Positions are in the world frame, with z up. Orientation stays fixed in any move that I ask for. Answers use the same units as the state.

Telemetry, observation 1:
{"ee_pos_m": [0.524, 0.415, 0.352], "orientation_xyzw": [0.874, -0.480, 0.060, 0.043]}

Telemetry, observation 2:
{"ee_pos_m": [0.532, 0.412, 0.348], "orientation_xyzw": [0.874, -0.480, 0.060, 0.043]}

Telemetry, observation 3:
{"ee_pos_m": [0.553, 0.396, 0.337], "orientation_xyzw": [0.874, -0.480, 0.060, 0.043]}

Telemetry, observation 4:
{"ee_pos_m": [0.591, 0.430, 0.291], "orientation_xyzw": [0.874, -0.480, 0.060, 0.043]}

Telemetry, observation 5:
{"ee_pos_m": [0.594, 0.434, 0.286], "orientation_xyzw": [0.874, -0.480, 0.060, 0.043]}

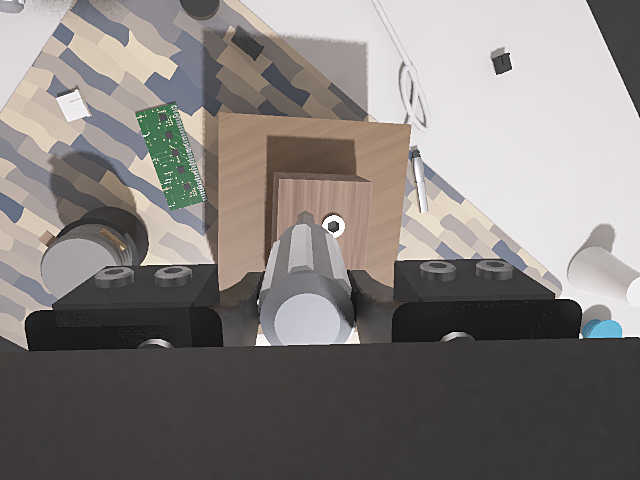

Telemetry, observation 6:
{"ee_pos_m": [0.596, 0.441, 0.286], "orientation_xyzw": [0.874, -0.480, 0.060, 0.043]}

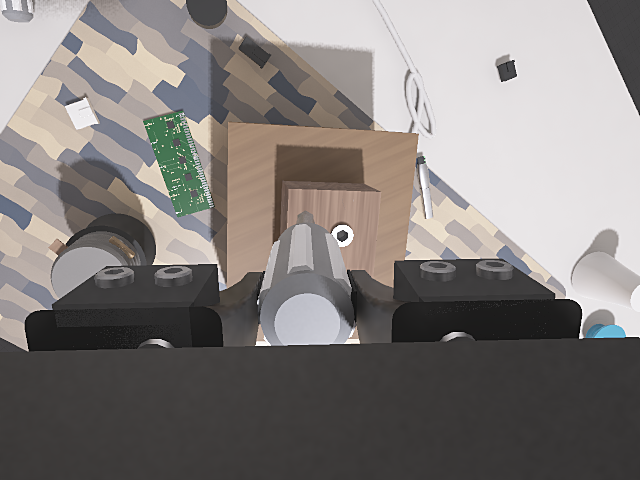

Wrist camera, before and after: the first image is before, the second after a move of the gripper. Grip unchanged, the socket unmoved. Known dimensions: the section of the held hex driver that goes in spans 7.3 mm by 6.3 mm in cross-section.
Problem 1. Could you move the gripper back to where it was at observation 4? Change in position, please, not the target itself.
[-0.005, -0.011, 0.005]

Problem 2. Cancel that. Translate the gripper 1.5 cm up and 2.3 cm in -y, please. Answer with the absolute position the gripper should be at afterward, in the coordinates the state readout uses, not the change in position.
[0.596, 0.418, 0.301]
